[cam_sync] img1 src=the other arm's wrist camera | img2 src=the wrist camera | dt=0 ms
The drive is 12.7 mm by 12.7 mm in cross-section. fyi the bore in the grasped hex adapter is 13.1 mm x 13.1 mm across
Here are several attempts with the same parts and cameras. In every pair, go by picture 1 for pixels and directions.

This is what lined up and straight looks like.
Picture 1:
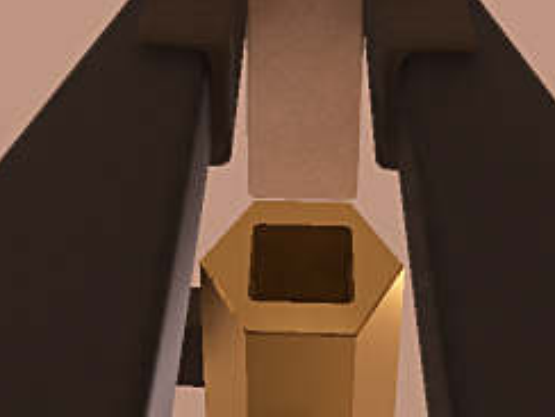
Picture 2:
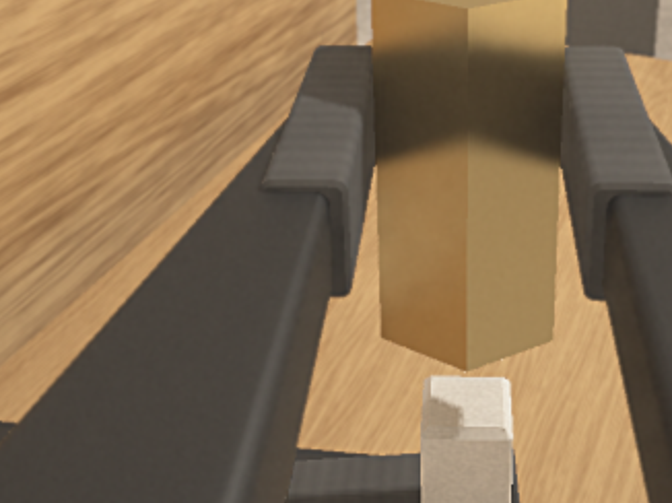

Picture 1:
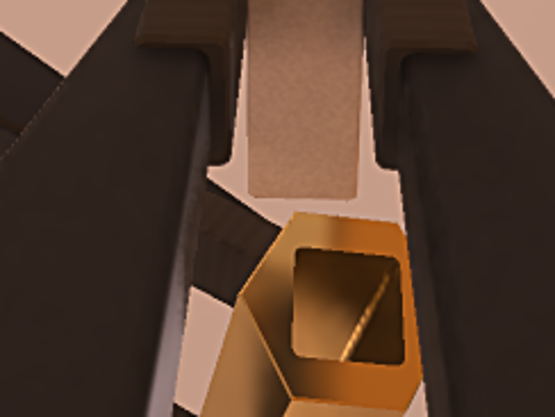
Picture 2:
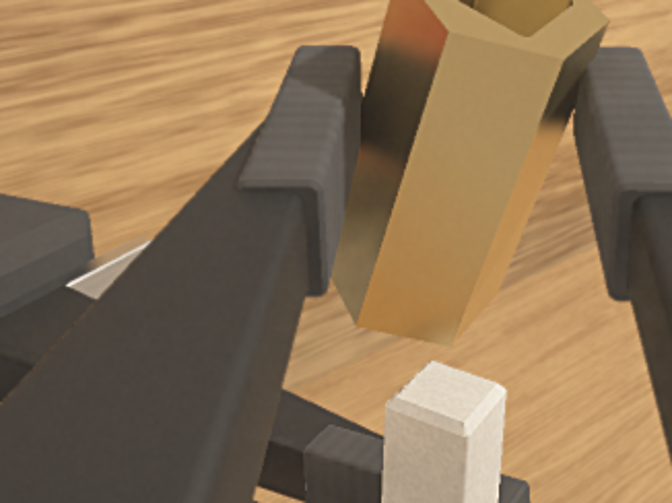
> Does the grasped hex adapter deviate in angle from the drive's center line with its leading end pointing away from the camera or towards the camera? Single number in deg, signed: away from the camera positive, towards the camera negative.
-19
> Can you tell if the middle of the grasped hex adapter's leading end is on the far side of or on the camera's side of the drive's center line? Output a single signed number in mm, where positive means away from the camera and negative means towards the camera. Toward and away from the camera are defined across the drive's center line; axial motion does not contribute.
-9.6
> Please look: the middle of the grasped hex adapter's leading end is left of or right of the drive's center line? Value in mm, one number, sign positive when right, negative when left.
5.8
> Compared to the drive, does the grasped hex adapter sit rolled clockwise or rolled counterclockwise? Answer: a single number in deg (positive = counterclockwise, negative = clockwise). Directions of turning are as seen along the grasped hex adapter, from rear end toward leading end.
-2
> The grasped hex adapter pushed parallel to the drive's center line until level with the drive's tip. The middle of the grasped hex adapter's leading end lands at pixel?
(351, 229)

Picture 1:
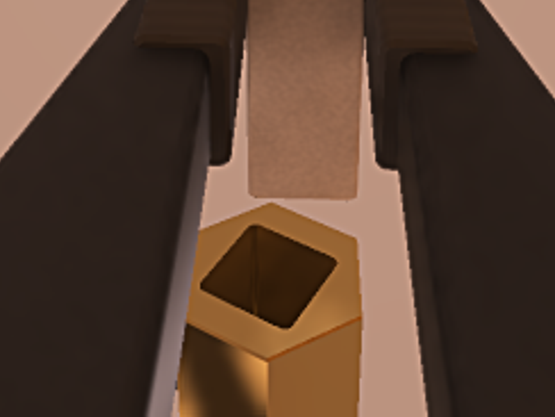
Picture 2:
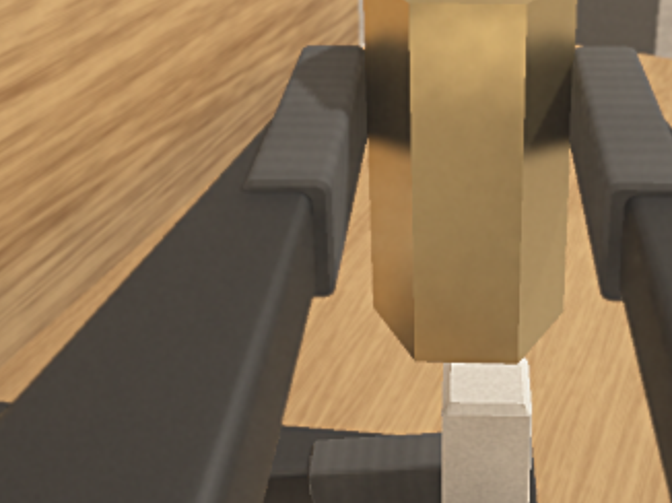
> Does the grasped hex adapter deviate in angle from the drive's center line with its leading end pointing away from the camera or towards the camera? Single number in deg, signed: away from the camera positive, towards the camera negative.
0
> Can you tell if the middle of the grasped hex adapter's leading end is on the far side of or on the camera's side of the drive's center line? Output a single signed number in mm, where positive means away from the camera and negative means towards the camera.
-2.6
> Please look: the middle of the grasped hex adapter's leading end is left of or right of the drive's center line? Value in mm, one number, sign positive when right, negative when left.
-4.1
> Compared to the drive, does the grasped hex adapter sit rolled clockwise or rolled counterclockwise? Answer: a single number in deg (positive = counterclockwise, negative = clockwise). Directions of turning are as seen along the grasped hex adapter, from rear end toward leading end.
29
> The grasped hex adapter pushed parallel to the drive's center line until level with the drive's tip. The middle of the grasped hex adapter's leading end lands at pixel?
(269, 184)

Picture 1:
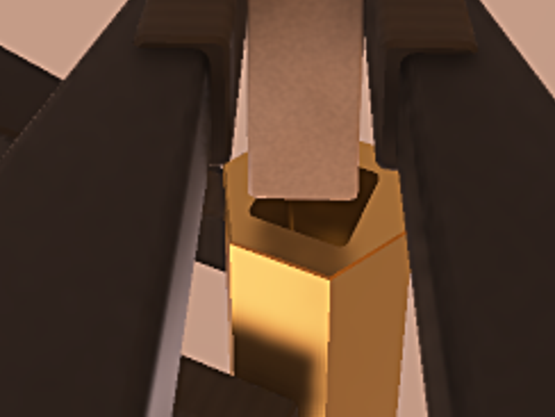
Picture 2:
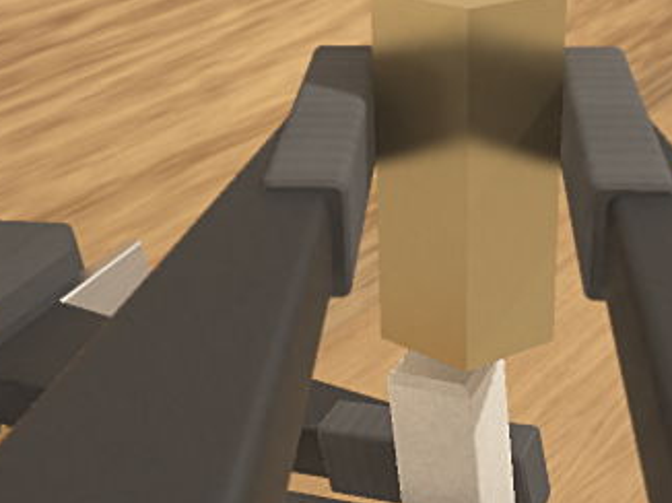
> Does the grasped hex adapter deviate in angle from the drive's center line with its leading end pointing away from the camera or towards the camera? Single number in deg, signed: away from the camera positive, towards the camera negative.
-5
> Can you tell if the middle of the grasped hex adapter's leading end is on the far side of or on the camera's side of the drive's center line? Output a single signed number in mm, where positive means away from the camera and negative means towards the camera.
3.3
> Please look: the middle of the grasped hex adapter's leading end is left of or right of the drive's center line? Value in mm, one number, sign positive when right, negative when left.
1.6
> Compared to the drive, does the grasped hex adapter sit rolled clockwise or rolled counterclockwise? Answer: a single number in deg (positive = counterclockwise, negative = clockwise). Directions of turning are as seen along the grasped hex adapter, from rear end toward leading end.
22
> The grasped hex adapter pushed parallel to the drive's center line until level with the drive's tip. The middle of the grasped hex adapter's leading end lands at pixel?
(316, 151)

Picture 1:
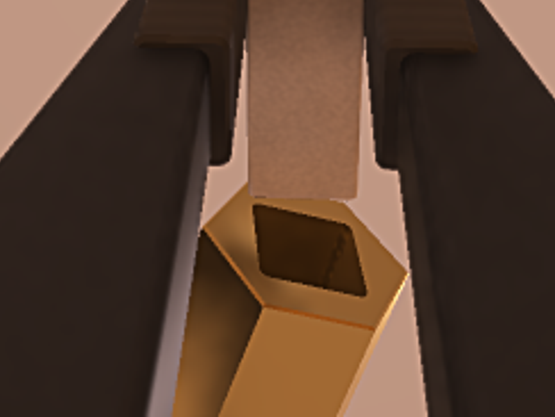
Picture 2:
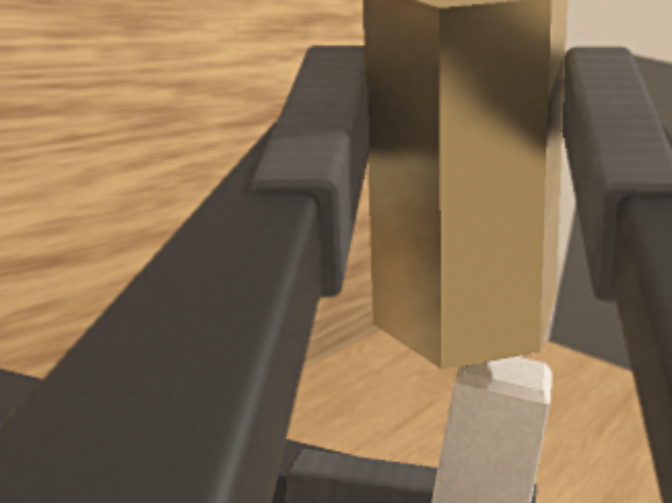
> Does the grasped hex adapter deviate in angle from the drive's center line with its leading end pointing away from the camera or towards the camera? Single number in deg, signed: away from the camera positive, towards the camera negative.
8
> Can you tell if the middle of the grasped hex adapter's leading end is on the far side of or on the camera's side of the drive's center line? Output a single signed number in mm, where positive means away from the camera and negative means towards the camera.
-6.7
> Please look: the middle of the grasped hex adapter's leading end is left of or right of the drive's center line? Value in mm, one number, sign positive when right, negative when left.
0.7
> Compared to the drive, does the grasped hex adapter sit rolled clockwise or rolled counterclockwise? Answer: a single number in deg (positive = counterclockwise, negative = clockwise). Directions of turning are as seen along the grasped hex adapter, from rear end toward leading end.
-6
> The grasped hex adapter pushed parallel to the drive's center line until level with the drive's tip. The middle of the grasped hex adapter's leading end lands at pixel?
(308, 208)
